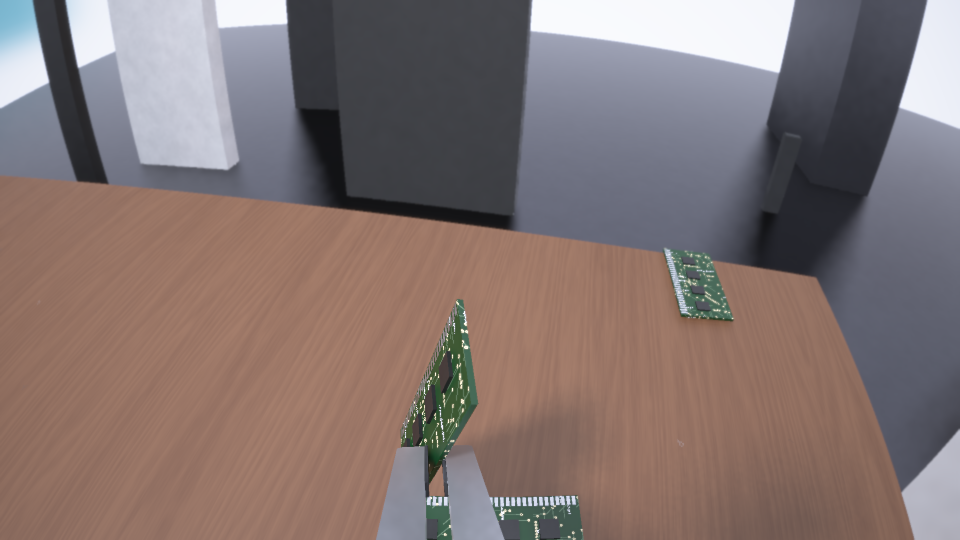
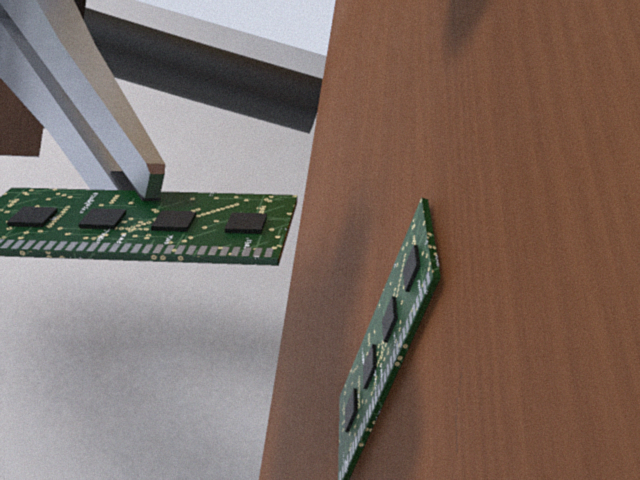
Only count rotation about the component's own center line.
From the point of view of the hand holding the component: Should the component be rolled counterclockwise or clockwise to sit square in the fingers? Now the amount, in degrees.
Counterclockwise, 17°

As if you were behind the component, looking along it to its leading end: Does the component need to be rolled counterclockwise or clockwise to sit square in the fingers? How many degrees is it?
Counterclockwise, 17°

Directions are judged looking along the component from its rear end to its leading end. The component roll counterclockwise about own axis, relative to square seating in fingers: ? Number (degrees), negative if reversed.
-17

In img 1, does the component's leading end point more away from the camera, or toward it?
Away
